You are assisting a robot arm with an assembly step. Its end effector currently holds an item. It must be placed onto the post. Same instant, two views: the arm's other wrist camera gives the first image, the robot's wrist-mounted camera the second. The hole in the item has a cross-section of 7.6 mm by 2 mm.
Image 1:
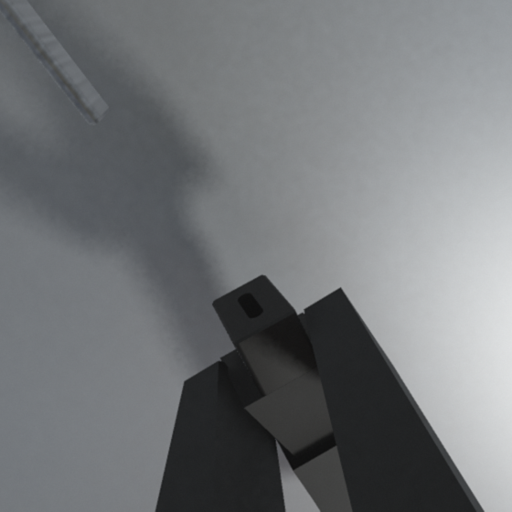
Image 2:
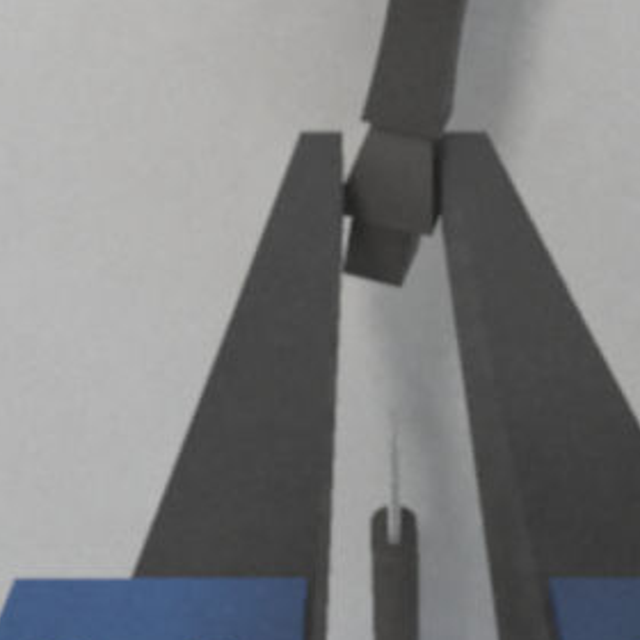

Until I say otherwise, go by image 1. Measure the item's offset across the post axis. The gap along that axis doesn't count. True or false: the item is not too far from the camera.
True
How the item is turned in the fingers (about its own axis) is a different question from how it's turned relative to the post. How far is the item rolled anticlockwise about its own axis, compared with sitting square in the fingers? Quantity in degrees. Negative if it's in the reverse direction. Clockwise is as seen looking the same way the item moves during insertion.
-13
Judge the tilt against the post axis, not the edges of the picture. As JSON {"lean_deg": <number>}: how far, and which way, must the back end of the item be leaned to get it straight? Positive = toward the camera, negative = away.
{"lean_deg": 4}
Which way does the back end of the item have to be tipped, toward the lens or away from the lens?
Toward the lens
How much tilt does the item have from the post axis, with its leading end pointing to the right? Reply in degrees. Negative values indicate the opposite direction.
10
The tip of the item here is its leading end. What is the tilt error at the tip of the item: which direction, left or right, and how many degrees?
Right, 10°
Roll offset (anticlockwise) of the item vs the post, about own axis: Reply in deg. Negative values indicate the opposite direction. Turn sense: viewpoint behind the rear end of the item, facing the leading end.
-13
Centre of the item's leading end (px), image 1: (250, 305)
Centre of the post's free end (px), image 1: (101, 118)
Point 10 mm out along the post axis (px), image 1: (153, 185)
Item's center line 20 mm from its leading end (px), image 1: (309, 422)
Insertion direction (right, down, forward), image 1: [-0.57, -0.76, -0.31]
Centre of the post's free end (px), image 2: (392, 421)
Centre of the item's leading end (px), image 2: (381, 260)
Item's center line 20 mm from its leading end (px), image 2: (406, 124)
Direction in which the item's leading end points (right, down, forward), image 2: [-0.16, 0.92, 0.35]
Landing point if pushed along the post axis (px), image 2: (385, 435)
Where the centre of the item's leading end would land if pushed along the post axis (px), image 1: (104, 117)
